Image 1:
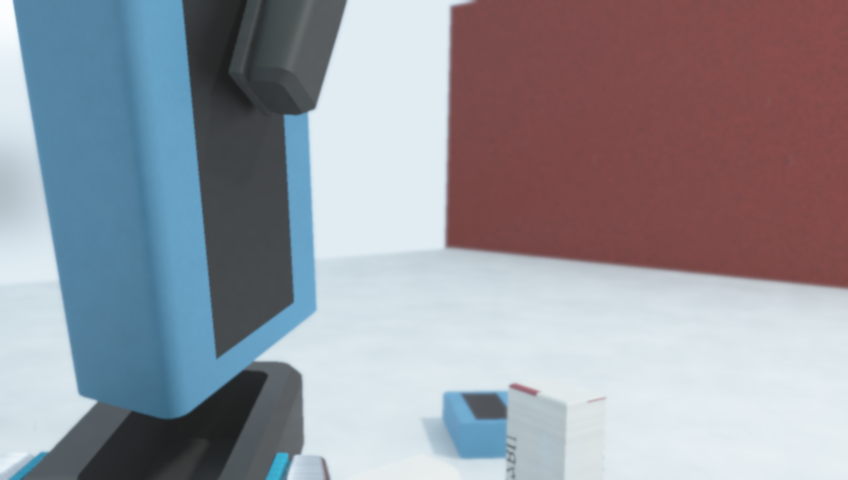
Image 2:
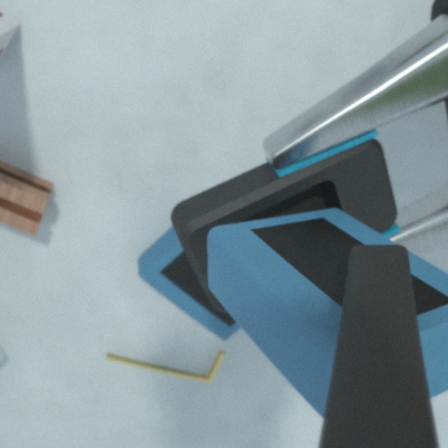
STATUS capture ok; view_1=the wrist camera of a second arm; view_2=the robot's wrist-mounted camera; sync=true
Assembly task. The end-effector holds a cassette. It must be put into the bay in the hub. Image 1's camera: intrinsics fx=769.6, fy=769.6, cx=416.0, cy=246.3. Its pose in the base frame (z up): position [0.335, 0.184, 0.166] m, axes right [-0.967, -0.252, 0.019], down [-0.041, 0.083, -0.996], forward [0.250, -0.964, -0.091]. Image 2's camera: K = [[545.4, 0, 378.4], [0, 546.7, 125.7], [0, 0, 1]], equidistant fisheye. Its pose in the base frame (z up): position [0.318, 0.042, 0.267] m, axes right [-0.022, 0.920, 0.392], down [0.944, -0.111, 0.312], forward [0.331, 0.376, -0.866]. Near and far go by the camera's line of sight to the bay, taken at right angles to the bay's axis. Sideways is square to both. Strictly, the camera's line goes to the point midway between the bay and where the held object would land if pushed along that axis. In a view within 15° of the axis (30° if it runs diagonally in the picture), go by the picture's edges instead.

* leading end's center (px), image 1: (210, 344)
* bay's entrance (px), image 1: (186, 419)
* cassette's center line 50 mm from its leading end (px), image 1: (180, 42)
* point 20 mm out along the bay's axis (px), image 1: (179, 304)
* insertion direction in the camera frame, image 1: [-0.01, 0.97, 0.23]
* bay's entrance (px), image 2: (280, 234)
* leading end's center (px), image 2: (277, 249)
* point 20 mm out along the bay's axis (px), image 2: (306, 265)
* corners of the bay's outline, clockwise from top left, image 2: (204, 238), (332, 176), (348, 229), (229, 290)
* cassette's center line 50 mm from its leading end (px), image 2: (389, 339)
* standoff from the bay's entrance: 12 mm
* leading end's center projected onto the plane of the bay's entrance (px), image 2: (263, 231)
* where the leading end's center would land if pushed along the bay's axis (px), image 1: (213, 407)
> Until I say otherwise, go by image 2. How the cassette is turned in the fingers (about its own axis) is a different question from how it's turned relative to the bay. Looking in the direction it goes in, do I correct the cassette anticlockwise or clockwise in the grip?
anticlockwise
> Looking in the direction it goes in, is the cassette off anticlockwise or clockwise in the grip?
clockwise
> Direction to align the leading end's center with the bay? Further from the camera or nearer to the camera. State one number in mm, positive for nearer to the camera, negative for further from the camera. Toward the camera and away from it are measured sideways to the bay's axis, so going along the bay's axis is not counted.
-4
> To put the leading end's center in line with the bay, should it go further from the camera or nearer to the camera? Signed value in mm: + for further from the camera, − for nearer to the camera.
4
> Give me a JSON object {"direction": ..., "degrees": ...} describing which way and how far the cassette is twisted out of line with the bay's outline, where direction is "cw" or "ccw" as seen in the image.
{"direction": "cw", "degrees": 22}
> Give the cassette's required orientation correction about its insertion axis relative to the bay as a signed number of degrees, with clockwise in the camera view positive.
-22°
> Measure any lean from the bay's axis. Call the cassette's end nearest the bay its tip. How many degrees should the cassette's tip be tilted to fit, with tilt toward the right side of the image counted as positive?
7°
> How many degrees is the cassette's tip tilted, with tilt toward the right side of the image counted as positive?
-7°
